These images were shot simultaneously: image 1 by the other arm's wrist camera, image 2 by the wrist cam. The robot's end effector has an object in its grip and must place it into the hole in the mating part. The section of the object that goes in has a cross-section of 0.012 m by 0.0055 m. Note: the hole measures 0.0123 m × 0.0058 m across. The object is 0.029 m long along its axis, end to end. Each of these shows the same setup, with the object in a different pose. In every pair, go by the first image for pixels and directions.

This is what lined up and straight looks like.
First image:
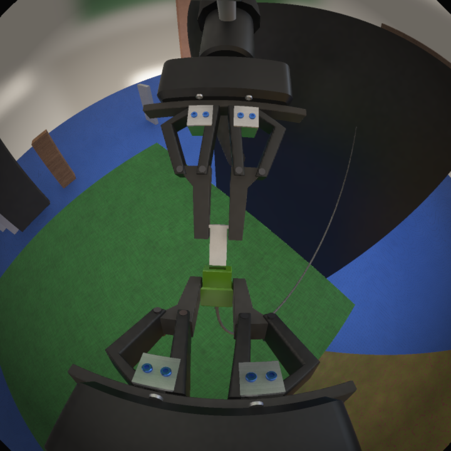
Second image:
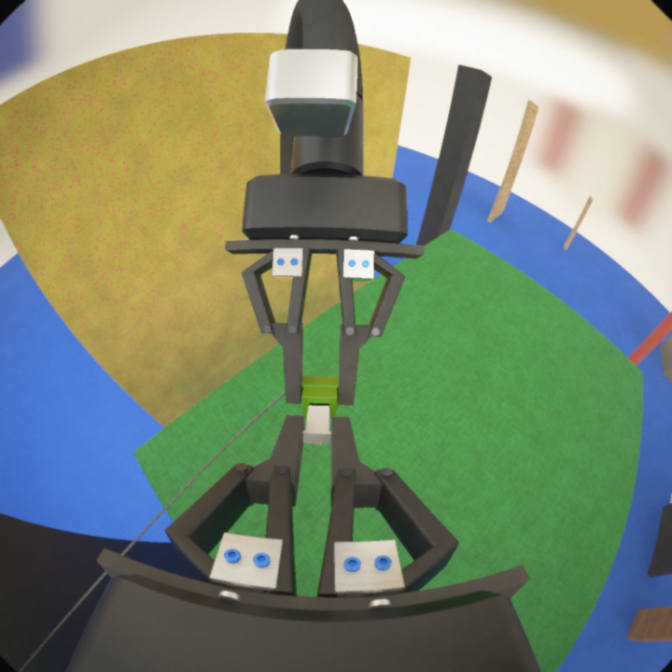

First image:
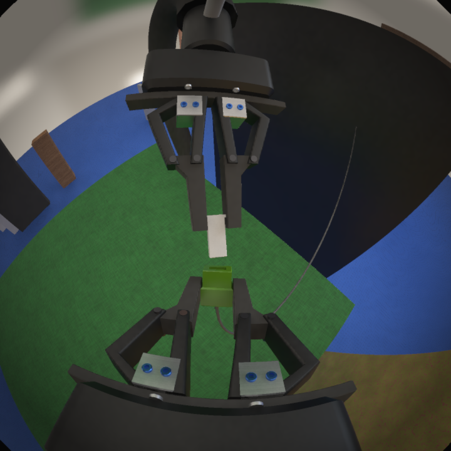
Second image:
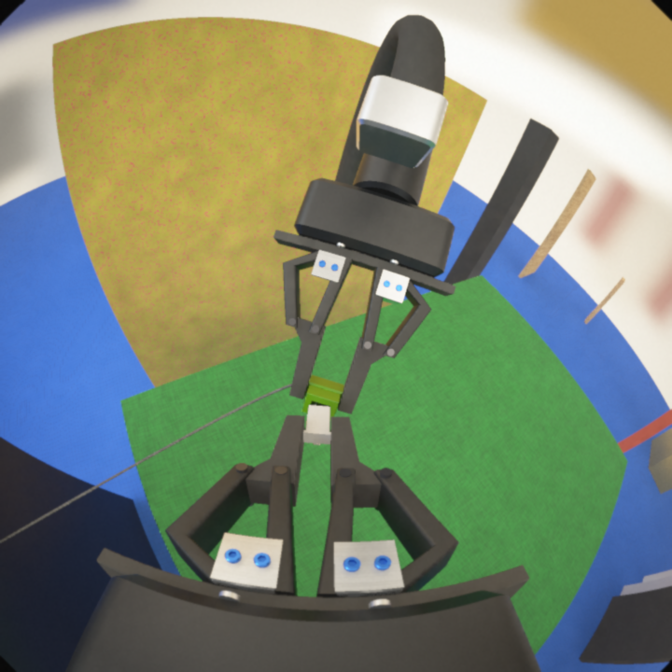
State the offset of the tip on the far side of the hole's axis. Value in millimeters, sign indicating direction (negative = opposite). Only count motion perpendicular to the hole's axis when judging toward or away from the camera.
-3
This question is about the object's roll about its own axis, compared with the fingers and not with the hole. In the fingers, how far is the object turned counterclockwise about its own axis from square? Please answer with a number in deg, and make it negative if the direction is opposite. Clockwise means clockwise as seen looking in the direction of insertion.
-3
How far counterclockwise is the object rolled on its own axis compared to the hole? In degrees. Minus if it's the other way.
11

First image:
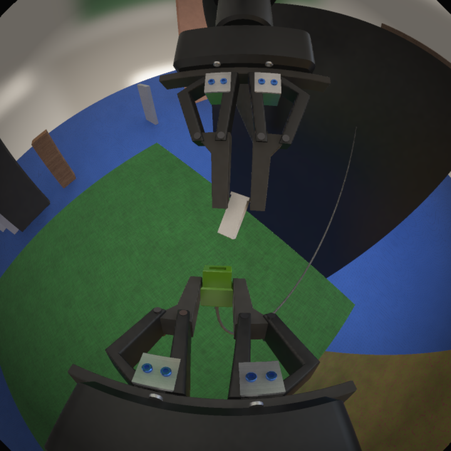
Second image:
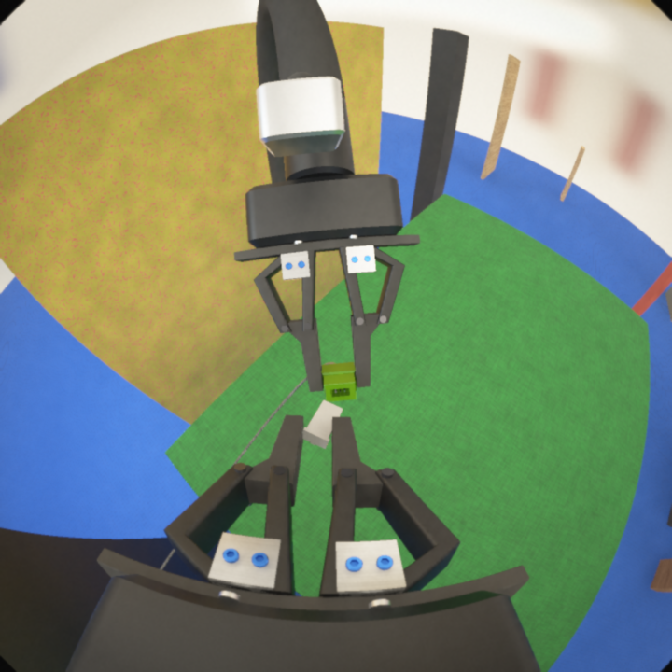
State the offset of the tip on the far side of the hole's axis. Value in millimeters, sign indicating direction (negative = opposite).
-6
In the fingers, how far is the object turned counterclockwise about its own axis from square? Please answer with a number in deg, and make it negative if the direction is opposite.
-16
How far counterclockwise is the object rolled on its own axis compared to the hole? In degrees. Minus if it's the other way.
-24

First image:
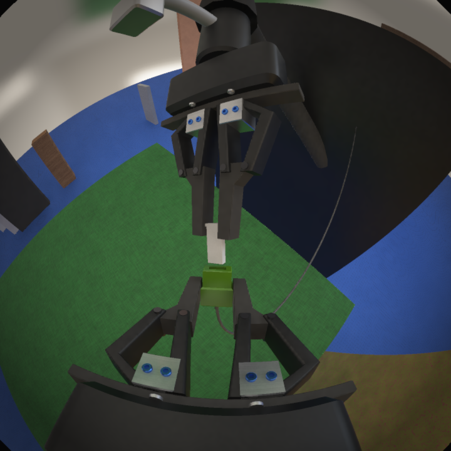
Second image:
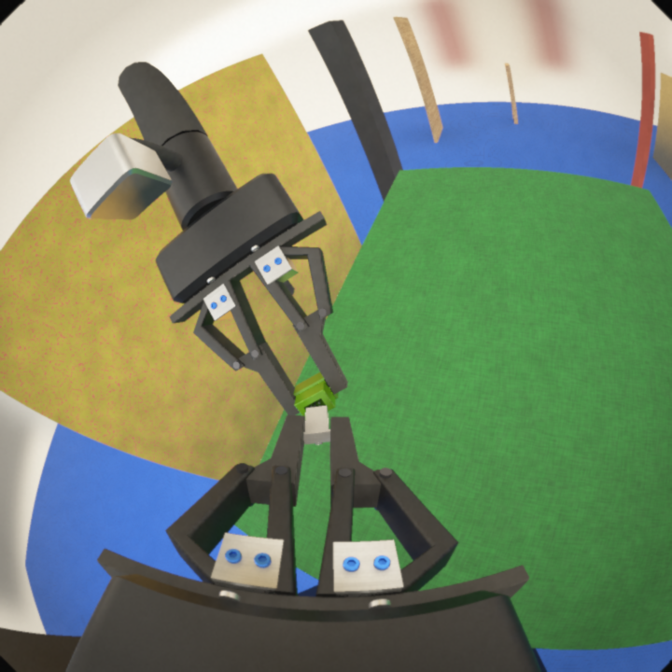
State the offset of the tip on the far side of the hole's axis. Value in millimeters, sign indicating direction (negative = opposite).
1
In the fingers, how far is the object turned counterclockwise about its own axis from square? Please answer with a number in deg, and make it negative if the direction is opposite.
9
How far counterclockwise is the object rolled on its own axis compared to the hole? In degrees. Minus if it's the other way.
-24
